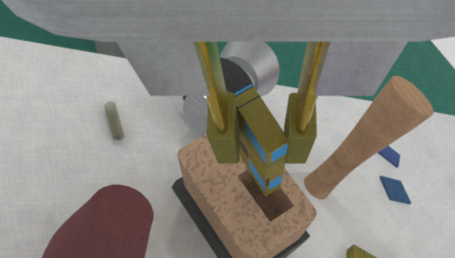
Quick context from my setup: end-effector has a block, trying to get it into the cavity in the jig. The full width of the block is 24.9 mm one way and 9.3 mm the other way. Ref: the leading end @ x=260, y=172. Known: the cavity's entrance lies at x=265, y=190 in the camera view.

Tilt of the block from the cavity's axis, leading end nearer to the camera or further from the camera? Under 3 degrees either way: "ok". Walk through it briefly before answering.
Leading end at x=260, y=172
50 mm back along its center line: x=259, y=144
If it were straight, that would be at x=270, y=128
The difference has a component of 17.9 px nearer to the camera
At about 2.13 px/mm, that's 17.9 / 2.13 = 8.4 mm
Its tail end leans asin(8.4 / 50) = 10° that way, so its leading end points further from the camera
Answer: further
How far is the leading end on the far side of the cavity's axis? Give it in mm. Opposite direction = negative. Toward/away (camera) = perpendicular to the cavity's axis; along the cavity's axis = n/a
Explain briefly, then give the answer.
Leading end at x=260, y=172, cavity at x=265, y=190
Gap along the axis ≈ 13.1 mm
Pushed straight in, it lands at x=258, y=181
Its miss has a component of 7.4 px further from the camera
Scale that way ≈ 1.67 px/mm
Offset = 7.4 / 1.67 = 4.4 mm
Answer: 4.4
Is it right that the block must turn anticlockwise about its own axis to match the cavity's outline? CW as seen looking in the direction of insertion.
yes
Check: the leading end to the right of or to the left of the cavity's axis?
left
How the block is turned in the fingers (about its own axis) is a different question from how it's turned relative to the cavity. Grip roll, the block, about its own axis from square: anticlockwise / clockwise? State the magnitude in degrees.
32 degrees anticlockwise
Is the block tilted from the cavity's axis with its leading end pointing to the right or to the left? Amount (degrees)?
3 degrees right
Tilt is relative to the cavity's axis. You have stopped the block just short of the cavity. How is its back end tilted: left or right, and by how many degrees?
Left, 3°
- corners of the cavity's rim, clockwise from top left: x=237, y=175, x=261, y=161, x=294, y=205, x=270, y=222
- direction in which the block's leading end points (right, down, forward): [0.00, 0.22, 0.97]
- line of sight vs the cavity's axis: 20 degrees
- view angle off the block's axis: 13 degrees
